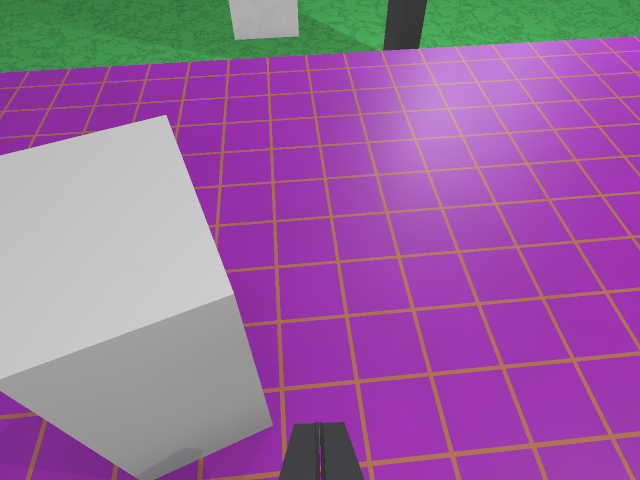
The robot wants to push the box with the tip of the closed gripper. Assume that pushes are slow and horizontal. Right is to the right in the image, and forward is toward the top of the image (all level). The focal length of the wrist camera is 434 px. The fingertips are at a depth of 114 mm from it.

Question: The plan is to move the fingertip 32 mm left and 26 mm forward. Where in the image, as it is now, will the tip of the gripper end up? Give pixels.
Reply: (212, 348)

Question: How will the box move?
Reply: It slides along with almost no turn.
